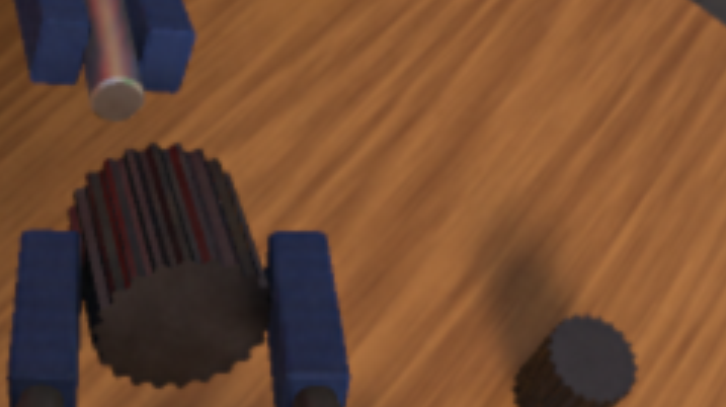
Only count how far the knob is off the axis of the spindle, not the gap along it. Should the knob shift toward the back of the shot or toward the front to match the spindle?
Toward the front
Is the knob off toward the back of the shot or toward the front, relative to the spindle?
Toward the back
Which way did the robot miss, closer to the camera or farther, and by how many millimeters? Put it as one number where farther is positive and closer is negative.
+3.1 mm
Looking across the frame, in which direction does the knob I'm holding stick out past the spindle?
To the right.
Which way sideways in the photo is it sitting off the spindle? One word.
right
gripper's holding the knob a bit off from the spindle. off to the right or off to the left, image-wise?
to the right
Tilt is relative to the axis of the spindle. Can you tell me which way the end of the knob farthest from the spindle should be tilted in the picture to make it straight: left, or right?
Left
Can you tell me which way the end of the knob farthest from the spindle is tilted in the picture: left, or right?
Right
